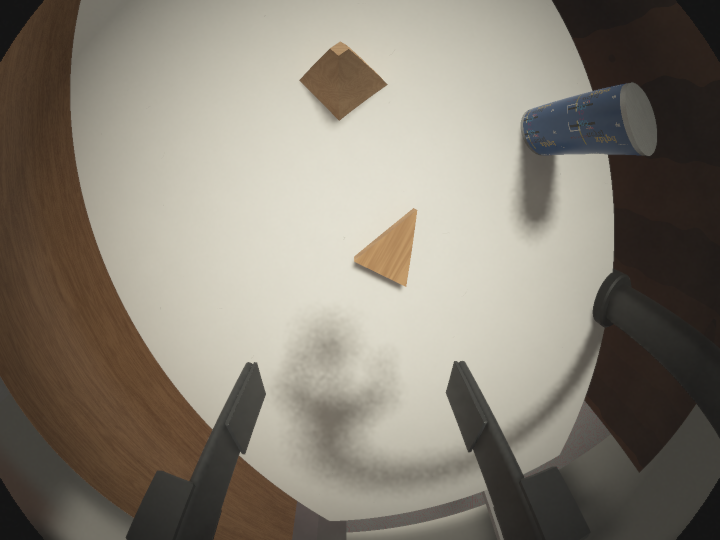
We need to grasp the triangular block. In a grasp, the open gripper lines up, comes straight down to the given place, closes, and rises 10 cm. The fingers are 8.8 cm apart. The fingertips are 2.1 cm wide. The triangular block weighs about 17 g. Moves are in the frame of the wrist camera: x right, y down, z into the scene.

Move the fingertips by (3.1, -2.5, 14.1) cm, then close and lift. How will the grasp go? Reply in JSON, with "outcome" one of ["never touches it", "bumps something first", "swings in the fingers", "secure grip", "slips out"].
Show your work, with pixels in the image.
Open fingertips: (344, 297) and (432, 295)
Their height above the table: 0.9 cm
Way in: clear.
Between the pads: nothing. They close 0.3 cm to the side of it.
Answer: {"outcome": "never touches it"}

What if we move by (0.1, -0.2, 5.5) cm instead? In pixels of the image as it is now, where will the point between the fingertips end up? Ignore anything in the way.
(359, 345)

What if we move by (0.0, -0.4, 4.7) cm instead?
(356, 345)

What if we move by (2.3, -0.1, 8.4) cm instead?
(387, 335)

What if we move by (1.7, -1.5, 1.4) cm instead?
(390, 343)
